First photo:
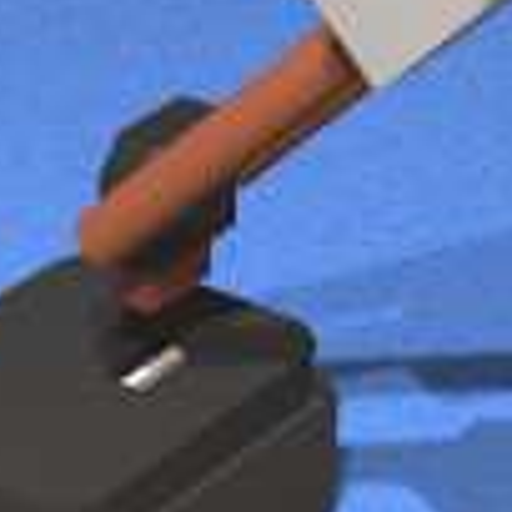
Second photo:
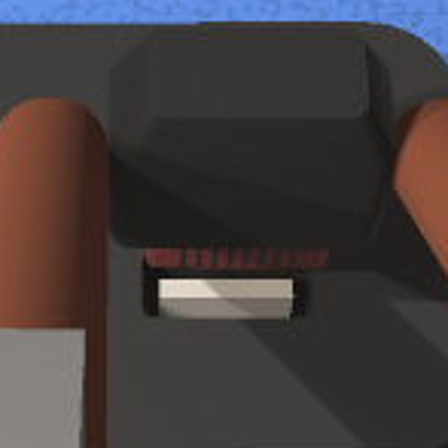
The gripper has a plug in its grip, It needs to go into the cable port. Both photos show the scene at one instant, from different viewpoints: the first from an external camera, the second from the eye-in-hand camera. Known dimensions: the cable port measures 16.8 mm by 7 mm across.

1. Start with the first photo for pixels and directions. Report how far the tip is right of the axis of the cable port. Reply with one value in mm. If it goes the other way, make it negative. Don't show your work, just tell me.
1.3
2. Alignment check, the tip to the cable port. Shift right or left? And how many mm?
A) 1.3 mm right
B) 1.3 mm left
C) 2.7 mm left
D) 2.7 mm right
B
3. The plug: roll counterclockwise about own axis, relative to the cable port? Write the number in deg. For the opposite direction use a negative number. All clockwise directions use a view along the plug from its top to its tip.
-1
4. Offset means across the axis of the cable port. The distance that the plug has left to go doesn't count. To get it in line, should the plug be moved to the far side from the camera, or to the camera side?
To the far side from the camera, 1.0 mm.
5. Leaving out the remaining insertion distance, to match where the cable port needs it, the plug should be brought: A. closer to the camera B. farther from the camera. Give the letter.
B
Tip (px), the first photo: [164, 287]
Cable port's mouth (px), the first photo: [152, 361]
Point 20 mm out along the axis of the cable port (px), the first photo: [157, 245]
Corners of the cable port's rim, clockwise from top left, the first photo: [102, 375], [165, 333], [202, 347], [139, 389]
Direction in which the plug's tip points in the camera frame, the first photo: [-0.04, 0.93, 0.37]
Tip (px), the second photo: [235, 236]
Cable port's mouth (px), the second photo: [227, 284]
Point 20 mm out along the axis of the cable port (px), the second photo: [239, 185]
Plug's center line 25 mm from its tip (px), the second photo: [254, 92]
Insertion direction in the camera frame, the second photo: [0.00, 0.52, 0.86]
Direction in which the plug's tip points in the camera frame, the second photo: [0.00, 0.52, 0.86]
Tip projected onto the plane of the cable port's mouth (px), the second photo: [227, 299]
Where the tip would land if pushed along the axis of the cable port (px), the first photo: [161, 364]
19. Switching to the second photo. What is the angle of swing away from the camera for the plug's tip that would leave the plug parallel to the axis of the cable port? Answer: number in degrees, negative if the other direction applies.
0
